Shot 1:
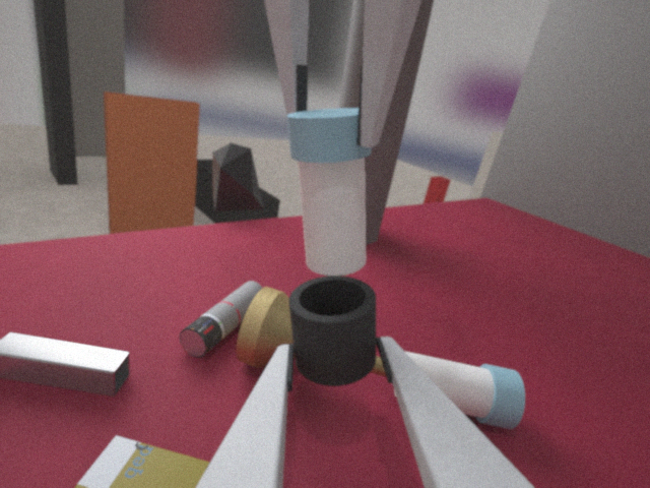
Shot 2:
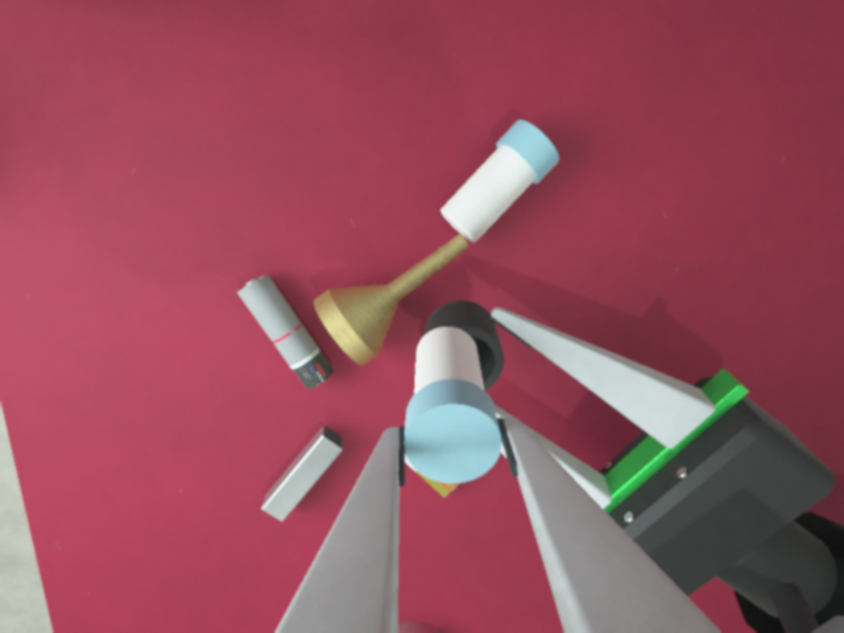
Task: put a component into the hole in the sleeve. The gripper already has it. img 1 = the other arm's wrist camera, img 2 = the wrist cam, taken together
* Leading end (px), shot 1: (336,263)
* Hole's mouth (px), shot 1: (332,296)
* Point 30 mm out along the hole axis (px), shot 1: (328,227)
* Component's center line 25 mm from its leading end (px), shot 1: (333,207)
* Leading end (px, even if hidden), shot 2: (446,352)
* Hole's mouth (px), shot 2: (464,362)
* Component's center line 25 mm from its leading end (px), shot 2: (448,384)
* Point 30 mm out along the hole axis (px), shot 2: (469,400)
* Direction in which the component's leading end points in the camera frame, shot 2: [0.01, -0.41, 0.91]
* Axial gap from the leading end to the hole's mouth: 8.6 mm
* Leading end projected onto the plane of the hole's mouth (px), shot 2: (446,343)
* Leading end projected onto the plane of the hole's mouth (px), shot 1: (337,280)
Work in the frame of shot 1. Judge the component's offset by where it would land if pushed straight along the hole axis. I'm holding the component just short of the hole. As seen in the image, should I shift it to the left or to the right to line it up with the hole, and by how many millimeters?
To the left, 2.3 mm
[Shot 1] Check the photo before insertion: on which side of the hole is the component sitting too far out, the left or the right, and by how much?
The right, 2.3 mm
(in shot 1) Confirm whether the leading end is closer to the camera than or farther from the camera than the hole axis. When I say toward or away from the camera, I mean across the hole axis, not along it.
Farther
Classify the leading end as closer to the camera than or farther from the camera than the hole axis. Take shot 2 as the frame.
Closer
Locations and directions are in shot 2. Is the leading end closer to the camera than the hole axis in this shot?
Yes
